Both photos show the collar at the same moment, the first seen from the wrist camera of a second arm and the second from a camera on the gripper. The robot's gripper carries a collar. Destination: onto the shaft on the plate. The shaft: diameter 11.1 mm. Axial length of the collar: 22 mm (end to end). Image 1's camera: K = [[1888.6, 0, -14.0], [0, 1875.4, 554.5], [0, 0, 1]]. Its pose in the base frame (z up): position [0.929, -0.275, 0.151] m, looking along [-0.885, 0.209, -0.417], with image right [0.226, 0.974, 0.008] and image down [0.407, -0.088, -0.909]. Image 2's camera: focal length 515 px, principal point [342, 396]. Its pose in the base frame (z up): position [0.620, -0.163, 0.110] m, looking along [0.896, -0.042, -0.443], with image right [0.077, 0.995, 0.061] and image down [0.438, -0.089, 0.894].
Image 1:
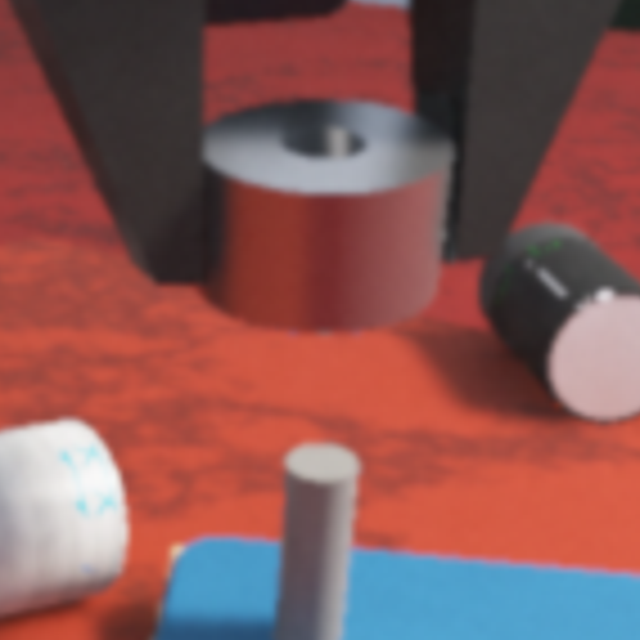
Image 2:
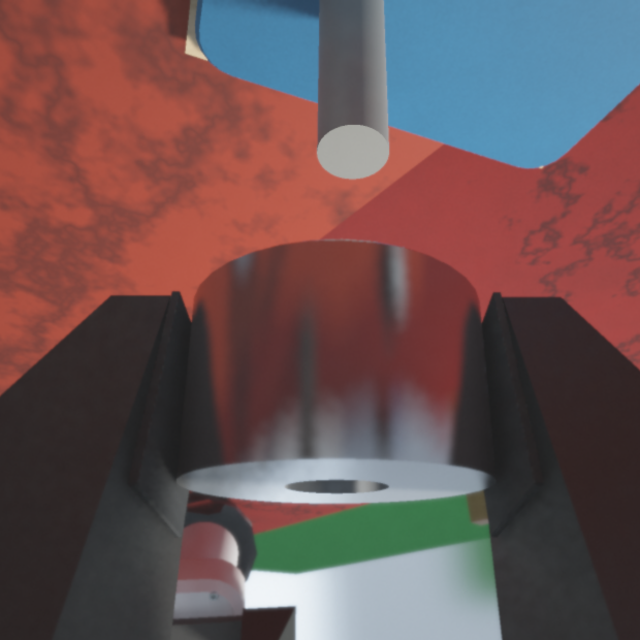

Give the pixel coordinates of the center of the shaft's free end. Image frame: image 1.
[321, 462]

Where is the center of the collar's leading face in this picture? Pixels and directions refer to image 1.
[313, 280]

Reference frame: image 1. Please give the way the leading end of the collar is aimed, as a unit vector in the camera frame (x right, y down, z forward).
[0.03, 0.83, 0.56]

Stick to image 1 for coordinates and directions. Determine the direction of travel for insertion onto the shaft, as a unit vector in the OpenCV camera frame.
[0.03, 0.83, 0.56]

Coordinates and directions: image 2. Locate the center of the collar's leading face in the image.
[336, 319]

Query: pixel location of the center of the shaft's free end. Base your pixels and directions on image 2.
[353, 153]

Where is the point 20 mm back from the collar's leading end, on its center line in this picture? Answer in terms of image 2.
[336, 474]

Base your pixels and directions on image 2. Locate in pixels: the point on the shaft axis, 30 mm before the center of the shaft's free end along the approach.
[354, 332]

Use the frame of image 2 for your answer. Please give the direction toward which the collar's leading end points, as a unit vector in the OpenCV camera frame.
[0.00, -0.95, 0.30]

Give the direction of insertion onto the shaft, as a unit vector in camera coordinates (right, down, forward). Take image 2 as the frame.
[0.00, -0.95, 0.30]

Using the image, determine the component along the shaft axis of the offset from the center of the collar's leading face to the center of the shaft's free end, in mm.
29.9 mm

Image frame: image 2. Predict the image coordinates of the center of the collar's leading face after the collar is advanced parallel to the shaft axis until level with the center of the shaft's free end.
[337, 135]

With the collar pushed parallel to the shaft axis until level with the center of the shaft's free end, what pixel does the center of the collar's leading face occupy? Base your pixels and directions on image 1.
[300, 452]

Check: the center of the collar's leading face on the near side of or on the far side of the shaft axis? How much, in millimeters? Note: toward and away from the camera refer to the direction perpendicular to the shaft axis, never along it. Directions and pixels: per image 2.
near side, 3.6 mm

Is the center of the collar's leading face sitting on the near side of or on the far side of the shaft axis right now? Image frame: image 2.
near side
